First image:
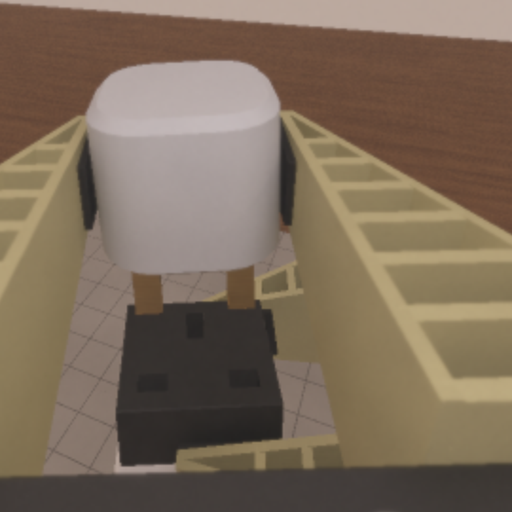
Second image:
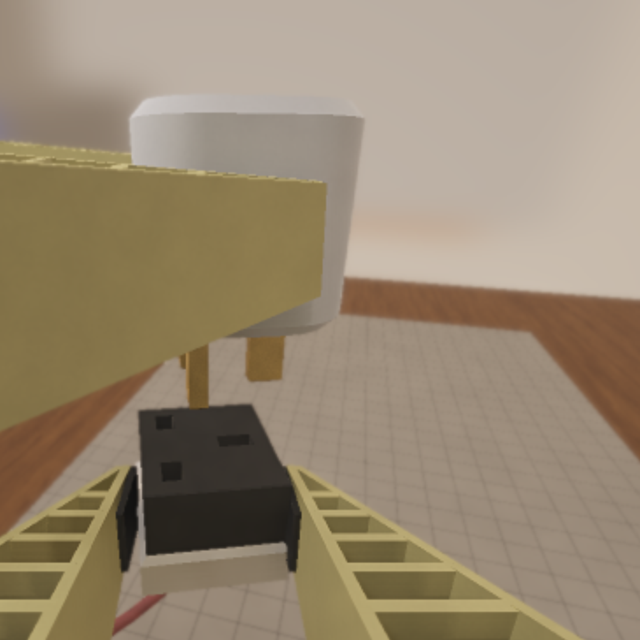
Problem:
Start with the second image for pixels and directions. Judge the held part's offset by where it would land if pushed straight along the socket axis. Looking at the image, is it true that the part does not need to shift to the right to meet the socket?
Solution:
Yes
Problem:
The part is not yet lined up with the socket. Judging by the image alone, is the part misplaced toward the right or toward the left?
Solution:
Toward the right
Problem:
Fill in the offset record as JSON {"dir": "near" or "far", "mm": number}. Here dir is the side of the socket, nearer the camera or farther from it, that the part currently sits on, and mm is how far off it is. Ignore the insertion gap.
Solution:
{"dir": "far", "mm": 1}
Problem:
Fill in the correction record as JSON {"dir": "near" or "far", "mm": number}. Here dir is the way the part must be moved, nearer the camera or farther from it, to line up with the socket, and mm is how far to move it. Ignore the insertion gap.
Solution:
{"dir": "near", "mm": 1}
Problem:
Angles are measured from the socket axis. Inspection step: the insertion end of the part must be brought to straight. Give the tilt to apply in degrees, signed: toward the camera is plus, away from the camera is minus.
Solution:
-2°
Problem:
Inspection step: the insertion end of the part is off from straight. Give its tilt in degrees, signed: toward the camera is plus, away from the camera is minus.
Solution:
2°
